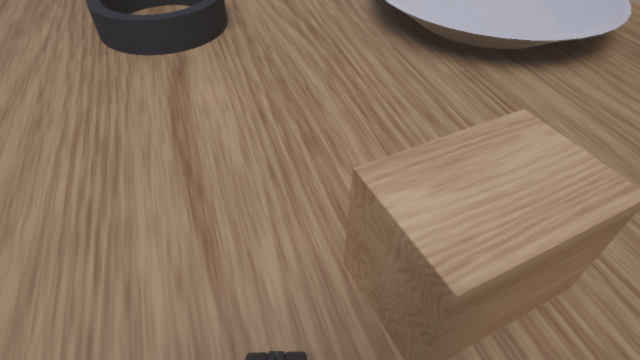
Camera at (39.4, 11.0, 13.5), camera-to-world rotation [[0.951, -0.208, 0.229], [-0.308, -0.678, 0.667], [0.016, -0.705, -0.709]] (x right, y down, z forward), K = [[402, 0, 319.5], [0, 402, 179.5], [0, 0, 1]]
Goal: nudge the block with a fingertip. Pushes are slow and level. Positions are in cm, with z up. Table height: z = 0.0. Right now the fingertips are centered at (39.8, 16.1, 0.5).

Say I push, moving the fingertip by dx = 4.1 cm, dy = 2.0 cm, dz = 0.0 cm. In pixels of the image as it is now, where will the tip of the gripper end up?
(372, 272)

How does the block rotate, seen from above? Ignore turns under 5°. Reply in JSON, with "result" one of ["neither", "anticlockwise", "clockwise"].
{"result": "clockwise"}
